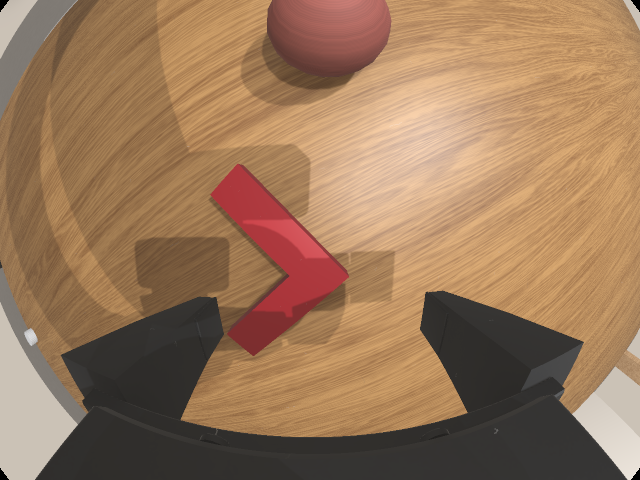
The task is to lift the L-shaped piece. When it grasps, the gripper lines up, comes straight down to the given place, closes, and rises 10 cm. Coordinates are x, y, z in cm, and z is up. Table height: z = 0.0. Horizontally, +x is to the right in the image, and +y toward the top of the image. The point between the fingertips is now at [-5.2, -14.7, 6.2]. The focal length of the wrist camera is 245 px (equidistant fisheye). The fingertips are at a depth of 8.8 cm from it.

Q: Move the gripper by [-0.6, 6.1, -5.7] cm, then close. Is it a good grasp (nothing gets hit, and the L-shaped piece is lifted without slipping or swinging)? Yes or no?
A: No

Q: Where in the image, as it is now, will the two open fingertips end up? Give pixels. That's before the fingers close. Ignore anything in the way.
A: [240, 168] and [380, 164]

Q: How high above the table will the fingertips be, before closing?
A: 0.5 cm

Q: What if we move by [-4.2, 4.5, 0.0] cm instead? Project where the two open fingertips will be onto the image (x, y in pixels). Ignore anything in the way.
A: [125, 207] and [316, 191]

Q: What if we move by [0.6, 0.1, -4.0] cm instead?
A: [256, 279] and [404, 274]

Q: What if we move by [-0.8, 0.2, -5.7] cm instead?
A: [241, 266] and [373, 263]

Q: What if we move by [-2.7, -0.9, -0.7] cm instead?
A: [177, 321] and [352, 326]

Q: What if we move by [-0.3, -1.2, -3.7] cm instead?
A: [242, 301] and [388, 298]

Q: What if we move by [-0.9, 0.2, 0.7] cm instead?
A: [191, 317] and [407, 316]

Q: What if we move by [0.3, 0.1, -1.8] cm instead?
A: [238, 295] and [413, 290]
